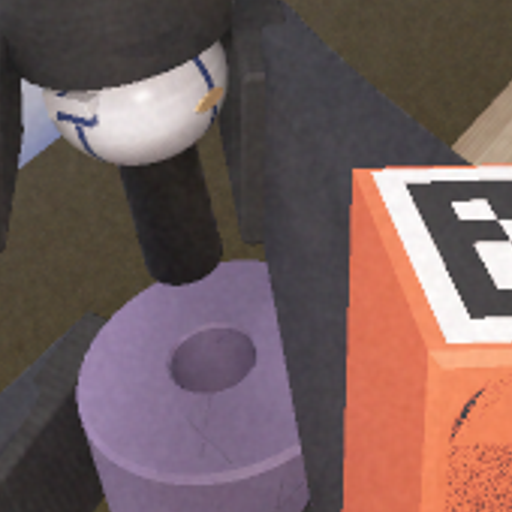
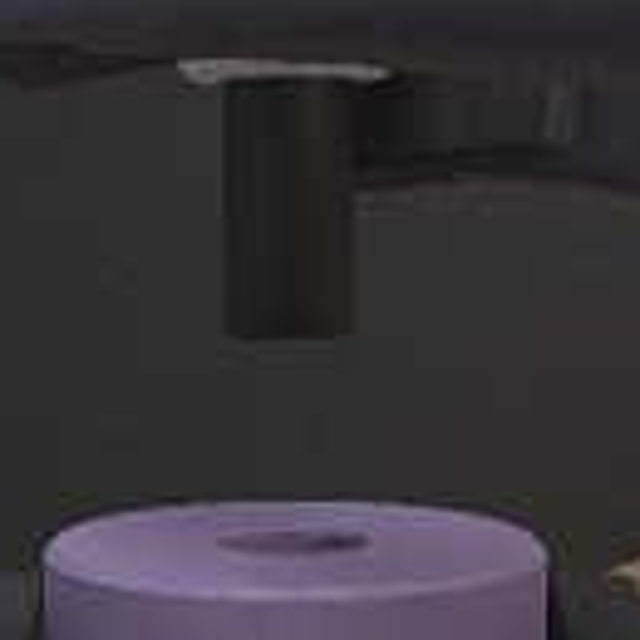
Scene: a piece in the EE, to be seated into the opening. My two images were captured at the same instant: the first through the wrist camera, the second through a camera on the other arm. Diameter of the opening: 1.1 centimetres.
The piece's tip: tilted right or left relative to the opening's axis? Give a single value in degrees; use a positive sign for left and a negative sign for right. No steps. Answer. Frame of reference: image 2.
0
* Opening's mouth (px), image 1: (212, 356)
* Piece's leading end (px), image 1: (185, 259)
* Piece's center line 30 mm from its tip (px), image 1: (127, 43)
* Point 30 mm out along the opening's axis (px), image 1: (158, 154)
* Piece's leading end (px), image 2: (287, 336)
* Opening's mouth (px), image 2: (288, 539)
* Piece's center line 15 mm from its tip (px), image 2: (287, 126)
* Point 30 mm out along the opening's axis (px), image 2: (288, 125)
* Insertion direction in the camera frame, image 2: [0.00, 1.00, 0.10]
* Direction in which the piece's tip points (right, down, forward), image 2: [0.00, 1.00, 0.10]
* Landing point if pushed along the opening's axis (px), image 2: (288, 539)
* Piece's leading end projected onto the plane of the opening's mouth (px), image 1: (211, 356)
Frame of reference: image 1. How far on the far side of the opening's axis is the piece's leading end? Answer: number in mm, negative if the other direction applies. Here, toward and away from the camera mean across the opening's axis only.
0.0
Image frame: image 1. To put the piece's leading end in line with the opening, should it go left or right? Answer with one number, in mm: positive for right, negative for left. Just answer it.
+0.1
